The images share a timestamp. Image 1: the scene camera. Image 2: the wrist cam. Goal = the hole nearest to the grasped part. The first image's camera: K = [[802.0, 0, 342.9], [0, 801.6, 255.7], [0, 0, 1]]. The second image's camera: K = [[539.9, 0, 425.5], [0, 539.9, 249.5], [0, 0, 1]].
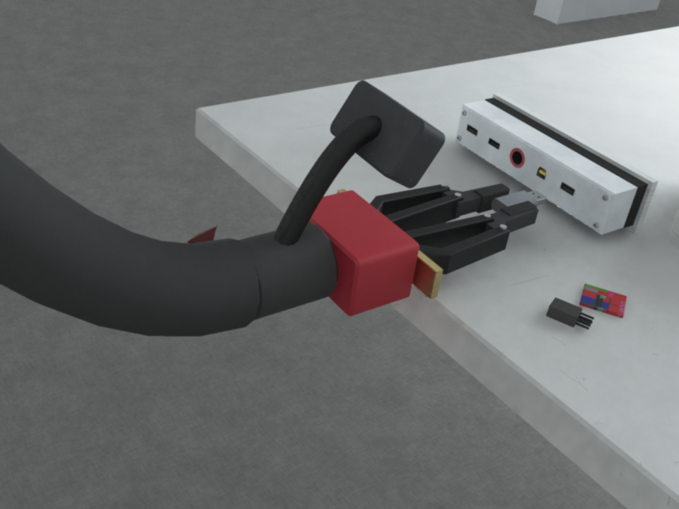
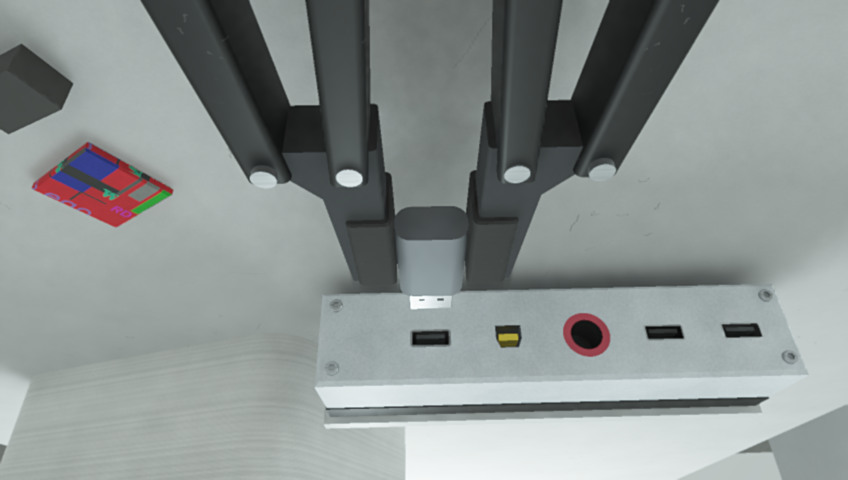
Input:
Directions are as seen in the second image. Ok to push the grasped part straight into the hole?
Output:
Yes. It's lined up and straight, so guide it straight in.
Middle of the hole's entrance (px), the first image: [567, 188]
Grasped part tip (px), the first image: [541, 196]
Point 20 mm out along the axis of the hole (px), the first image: [548, 194]
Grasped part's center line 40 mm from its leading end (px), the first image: [500, 207]
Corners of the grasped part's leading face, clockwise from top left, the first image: [535, 189], [547, 197], [546, 203], [534, 195]
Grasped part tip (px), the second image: [430, 301]
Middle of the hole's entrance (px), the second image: [430, 338]
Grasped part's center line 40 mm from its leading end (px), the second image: [431, 224]
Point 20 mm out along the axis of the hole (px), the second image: [430, 313]
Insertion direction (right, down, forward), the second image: [0.00, 0.52, 0.85]
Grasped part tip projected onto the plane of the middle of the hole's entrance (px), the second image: [430, 337]
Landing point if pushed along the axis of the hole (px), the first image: [567, 189]
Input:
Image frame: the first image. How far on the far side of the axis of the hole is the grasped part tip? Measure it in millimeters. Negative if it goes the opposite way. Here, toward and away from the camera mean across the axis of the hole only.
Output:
0
